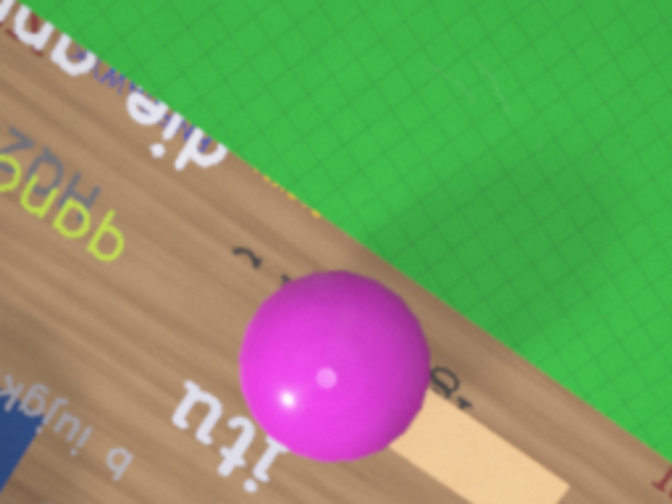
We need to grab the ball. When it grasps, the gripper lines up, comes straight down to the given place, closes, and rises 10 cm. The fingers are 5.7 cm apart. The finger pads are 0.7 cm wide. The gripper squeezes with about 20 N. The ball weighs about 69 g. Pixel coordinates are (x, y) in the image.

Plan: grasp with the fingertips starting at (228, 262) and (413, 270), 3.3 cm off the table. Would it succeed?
No.
